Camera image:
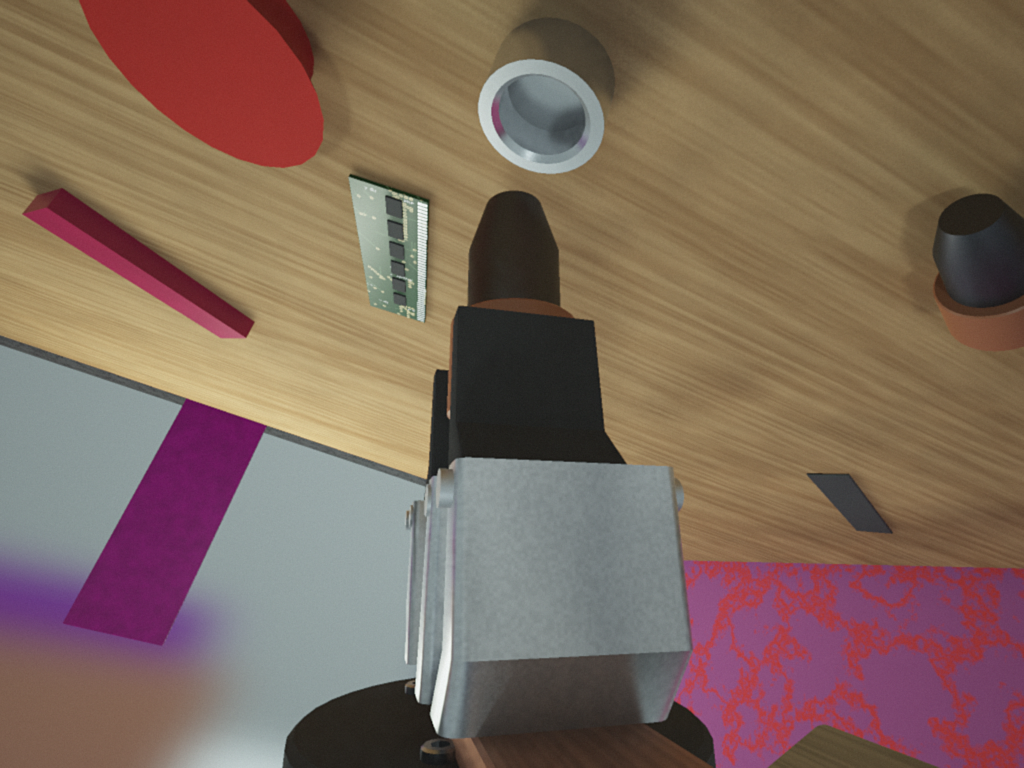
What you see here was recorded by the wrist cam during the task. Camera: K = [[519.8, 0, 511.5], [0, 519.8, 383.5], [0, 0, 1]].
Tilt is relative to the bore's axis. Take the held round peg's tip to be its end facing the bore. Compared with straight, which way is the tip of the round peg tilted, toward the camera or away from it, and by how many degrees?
Toward the camera, 2.4°
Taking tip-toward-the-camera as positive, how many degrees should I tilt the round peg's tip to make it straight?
-2.4 degrees
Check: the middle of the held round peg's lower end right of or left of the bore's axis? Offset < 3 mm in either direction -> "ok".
ok
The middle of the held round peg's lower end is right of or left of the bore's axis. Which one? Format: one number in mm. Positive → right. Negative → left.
0.5
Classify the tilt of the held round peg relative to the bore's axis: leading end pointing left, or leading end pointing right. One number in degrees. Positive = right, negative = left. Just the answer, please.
-15.4
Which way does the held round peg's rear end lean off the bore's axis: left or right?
Right
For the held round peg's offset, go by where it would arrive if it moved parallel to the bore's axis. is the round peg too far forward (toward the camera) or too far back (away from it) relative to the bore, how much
too far forward, 5.9 mm
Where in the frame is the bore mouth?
[540, 122]
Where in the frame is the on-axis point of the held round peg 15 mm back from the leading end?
[513, 268]
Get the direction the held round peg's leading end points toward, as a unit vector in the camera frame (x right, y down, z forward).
[0.00, -0.95, 0.31]
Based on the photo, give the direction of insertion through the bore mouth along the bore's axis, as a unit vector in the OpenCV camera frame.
[0.25, -0.89, 0.39]
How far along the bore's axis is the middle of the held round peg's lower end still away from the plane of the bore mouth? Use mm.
34.1 mm
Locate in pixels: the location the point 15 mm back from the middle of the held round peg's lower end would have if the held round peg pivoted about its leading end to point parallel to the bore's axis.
[495, 263]
